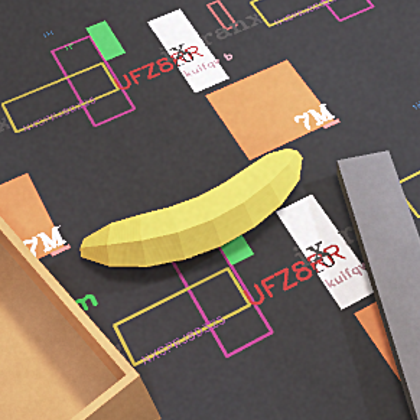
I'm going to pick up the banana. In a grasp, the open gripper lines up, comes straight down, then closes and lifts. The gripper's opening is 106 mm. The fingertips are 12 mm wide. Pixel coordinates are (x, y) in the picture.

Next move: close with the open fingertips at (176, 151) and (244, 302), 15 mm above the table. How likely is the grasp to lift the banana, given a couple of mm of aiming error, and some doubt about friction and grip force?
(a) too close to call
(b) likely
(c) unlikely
a
